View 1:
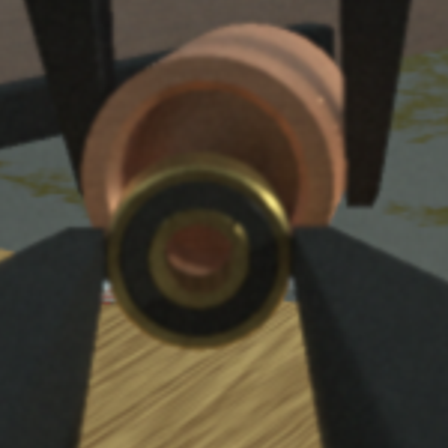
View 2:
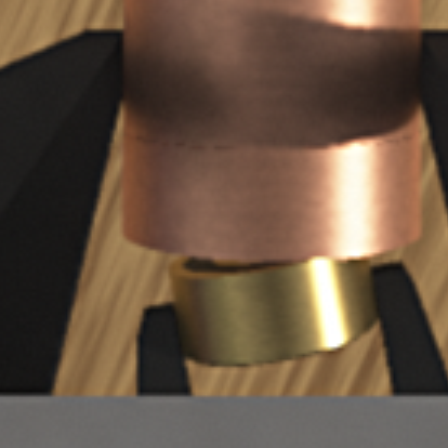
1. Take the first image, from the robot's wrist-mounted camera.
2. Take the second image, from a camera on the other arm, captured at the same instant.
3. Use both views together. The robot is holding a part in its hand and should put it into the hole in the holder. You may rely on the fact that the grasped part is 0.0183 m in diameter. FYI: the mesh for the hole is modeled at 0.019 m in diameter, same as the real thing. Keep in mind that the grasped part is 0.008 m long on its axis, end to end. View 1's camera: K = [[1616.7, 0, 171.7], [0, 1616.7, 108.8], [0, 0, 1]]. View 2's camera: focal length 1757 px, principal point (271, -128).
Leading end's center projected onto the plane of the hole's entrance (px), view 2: (266, 219)
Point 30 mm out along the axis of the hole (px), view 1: (146, 250)
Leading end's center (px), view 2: (266, 250)

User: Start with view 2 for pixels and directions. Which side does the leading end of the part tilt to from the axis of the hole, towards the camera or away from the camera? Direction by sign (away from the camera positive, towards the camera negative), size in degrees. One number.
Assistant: 0
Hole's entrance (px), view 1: (206, 182)
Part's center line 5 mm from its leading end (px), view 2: (275, 304)
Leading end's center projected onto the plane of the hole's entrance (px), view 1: (203, 235)
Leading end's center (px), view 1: (198, 241)

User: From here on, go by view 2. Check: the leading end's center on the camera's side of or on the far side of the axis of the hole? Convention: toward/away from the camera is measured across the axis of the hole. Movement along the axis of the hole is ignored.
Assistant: Far side

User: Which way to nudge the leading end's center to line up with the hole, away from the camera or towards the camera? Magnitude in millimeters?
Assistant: 5 mm towards
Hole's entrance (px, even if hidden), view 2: (271, 230)
